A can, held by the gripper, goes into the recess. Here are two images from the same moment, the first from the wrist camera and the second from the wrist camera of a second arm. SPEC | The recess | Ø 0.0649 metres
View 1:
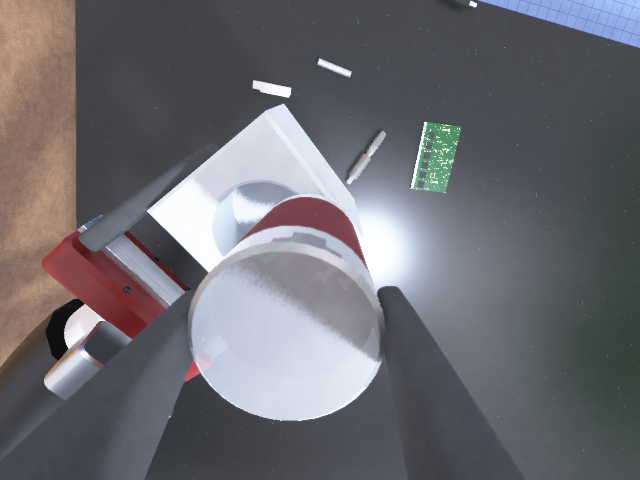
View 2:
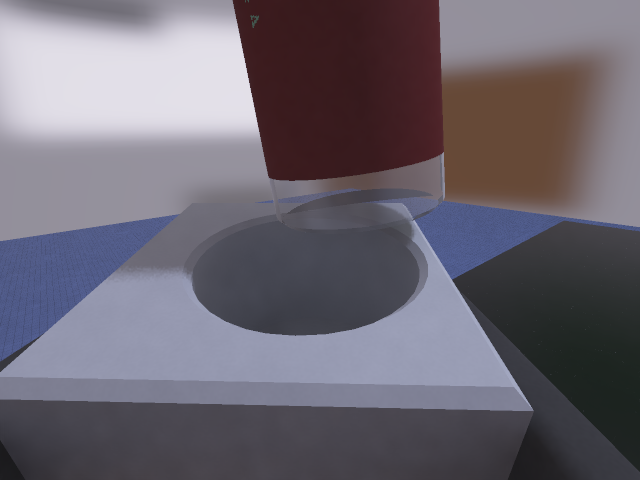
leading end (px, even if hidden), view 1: [308, 240]
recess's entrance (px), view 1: [264, 234]
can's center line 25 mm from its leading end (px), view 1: [305, 253]
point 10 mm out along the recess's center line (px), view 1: [261, 242]
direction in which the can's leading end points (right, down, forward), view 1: [0.04, -0.23, 0.97]
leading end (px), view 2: [358, 206]
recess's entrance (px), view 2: [306, 253]
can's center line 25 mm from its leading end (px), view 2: [349, 132]
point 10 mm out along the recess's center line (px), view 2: [305, 222]
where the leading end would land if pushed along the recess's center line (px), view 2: [357, 224]
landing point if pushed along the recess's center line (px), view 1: [308, 236]
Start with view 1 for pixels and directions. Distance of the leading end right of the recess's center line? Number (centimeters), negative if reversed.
2.6
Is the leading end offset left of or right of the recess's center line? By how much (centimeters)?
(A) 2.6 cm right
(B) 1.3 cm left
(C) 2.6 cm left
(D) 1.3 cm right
A
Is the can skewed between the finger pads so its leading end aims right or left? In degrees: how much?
0°
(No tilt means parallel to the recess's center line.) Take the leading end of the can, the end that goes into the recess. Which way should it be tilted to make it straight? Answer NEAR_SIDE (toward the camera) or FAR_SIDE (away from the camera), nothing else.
NEAR_SIDE
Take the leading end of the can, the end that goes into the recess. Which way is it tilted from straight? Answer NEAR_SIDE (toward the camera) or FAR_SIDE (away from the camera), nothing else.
FAR_SIDE
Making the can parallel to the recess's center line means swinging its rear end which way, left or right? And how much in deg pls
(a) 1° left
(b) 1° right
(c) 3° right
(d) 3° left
c
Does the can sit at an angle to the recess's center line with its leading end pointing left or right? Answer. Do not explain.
right
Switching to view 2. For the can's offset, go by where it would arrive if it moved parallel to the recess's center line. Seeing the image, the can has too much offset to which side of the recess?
The right
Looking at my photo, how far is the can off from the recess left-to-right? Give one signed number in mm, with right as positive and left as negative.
+16 mm
